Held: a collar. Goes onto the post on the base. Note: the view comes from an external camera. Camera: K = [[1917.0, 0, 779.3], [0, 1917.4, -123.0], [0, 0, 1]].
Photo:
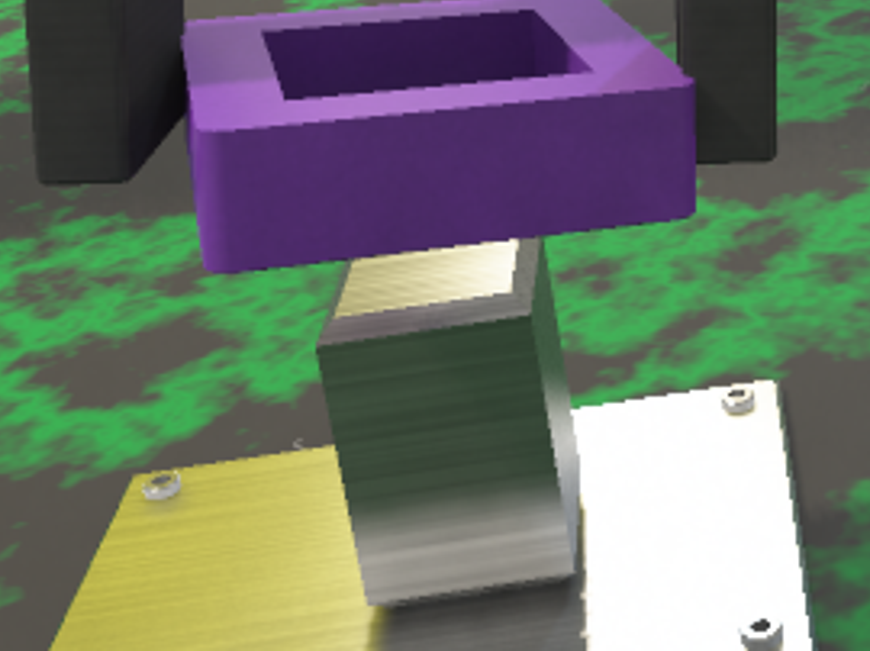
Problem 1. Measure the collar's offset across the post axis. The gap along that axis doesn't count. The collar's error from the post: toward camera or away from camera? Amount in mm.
Toward camera, 31.2 mm.
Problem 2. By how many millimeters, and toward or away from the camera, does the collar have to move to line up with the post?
31.2 mm away from the camera.
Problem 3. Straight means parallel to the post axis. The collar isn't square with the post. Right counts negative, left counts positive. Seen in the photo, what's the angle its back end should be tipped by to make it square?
8°
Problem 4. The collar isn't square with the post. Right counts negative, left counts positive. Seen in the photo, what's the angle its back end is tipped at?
-8°
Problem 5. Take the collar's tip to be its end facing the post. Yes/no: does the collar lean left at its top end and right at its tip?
no
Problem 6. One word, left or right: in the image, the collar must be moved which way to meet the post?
left
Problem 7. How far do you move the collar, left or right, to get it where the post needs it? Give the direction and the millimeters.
1.0 mm left
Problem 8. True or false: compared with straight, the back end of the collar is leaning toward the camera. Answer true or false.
false
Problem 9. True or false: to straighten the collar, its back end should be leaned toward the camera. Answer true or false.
true
